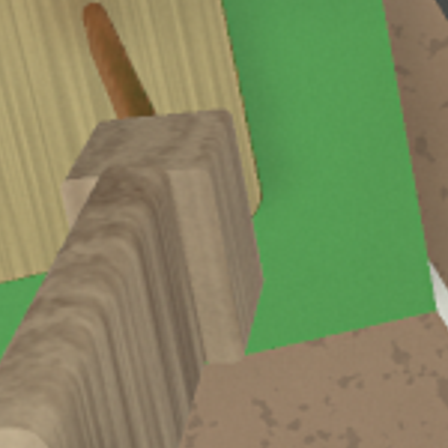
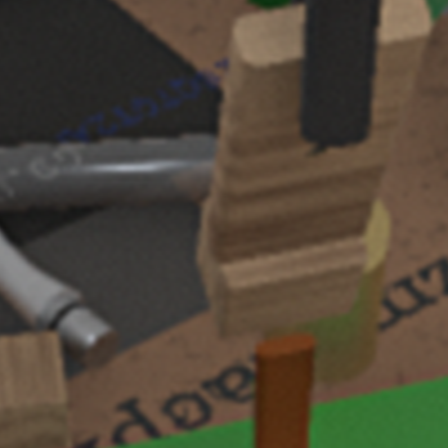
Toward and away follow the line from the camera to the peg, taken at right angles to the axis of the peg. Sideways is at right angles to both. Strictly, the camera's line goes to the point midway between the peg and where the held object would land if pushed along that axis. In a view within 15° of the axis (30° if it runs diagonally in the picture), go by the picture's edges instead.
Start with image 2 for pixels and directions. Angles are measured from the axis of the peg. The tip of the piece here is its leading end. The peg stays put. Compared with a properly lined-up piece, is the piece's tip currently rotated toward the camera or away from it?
The tip is rotated 19.1° away from the camera.

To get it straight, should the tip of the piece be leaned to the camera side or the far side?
Lean it 19.1° to the camera side.

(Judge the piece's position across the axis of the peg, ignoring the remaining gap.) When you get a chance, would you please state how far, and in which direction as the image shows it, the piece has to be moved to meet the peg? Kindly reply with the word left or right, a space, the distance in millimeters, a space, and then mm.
right 2.2 mm

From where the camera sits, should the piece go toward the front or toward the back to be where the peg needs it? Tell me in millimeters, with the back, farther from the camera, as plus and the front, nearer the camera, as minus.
+0.8 mm

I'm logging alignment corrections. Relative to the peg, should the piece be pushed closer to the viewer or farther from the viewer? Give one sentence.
It should be pushed farther from the viewer.

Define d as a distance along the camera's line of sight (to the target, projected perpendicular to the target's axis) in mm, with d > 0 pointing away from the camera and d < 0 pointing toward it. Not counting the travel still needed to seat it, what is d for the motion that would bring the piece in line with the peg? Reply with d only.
0.8

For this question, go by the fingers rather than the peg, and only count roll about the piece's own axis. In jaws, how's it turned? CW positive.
-14.2°

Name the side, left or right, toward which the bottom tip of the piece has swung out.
left
